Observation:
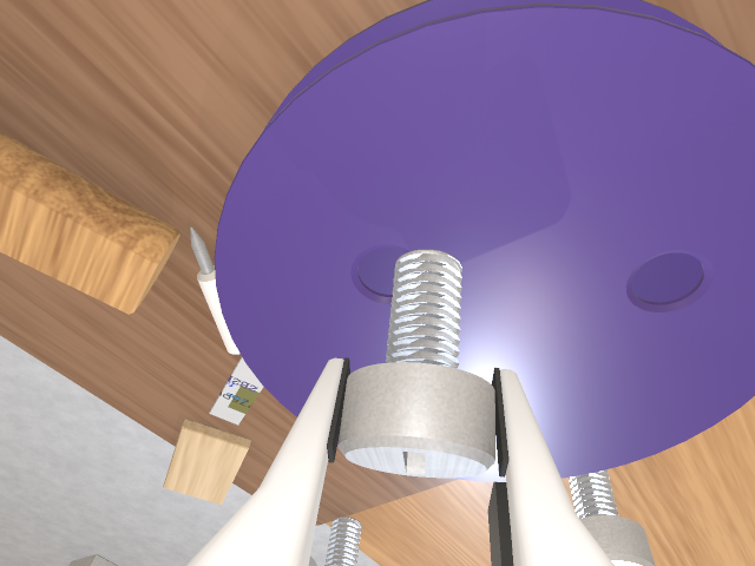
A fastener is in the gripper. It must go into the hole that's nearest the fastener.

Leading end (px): (428, 266)
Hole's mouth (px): (388, 275)
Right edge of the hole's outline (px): (419, 278)
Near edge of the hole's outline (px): (390, 250)
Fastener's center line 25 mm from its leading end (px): (423, 345)
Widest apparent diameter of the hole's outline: 63 px
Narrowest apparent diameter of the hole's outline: 49 px
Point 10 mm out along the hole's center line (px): (385, 295)
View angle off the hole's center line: 38 deg
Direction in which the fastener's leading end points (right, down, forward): [0.10, -0.87, 0.48]
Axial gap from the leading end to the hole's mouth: 13 mm
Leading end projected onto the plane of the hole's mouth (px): (429, 241)
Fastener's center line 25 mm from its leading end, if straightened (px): (425, 324)
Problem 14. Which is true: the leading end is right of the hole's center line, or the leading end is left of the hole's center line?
Right
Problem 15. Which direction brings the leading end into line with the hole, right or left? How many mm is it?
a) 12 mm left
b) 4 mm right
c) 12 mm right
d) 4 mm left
a
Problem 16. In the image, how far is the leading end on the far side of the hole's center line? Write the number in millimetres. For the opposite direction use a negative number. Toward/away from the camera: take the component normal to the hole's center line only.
-15
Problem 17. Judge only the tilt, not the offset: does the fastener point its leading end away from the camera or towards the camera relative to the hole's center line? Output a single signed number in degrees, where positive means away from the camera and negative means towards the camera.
-22
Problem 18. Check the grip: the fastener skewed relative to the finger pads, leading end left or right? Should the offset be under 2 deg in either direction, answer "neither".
neither
